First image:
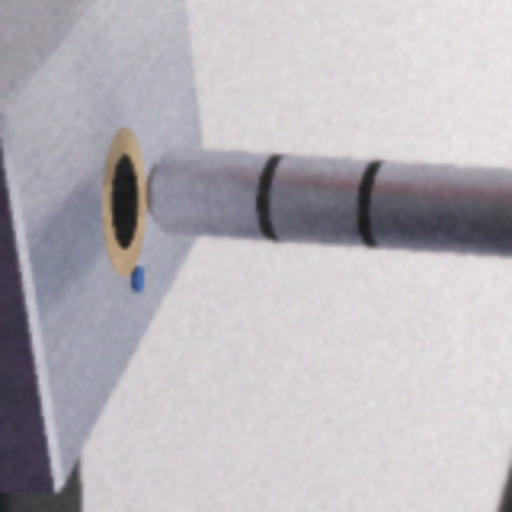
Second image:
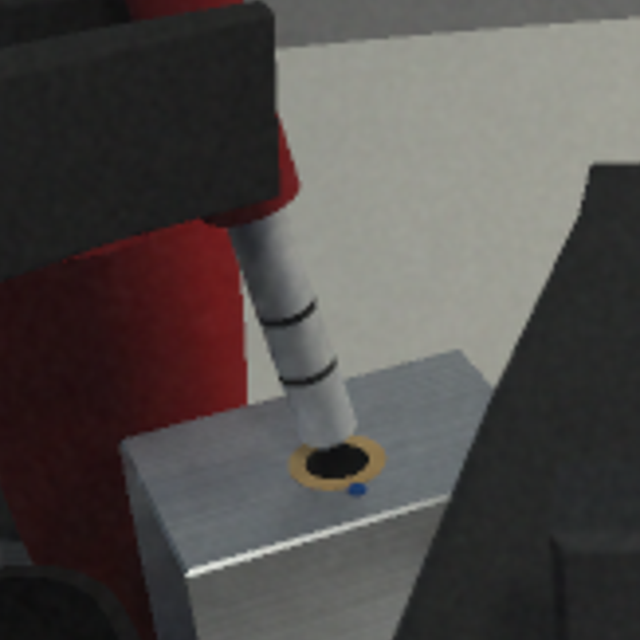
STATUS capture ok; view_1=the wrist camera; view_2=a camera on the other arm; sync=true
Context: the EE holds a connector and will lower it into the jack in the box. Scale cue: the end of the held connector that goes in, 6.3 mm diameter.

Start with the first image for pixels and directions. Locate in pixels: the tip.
(159, 189)
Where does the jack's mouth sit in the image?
(124, 201)
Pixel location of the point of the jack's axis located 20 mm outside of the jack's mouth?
(399, 203)
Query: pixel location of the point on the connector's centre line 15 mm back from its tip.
(354, 202)
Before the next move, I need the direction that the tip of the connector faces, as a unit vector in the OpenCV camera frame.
[-0.97, -0.06, 0.25]
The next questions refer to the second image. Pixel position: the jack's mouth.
(336, 461)
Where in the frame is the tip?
(331, 436)
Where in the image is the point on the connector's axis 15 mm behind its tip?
(291, 322)
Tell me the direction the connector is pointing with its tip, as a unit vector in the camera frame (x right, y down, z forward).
[0.17, 0.79, 0.60]
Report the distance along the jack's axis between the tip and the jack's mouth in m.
0.003 m
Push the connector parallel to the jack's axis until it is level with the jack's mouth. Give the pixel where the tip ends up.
(333, 457)
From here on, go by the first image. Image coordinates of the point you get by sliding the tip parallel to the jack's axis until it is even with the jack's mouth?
(122, 189)
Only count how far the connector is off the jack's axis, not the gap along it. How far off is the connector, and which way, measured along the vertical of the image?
1 mm toward the top
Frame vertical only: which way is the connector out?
Toward the top
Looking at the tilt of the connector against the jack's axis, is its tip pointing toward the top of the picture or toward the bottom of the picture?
Up
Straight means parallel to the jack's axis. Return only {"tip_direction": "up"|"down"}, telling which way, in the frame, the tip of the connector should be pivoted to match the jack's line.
{"tip_direction": "down"}
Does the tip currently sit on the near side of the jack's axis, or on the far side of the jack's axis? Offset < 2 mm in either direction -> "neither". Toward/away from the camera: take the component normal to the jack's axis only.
neither
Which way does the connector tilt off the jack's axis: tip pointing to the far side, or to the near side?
Far side
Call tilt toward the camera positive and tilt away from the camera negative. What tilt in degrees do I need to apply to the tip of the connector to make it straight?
+11°
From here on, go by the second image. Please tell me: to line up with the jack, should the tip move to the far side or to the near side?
Near side
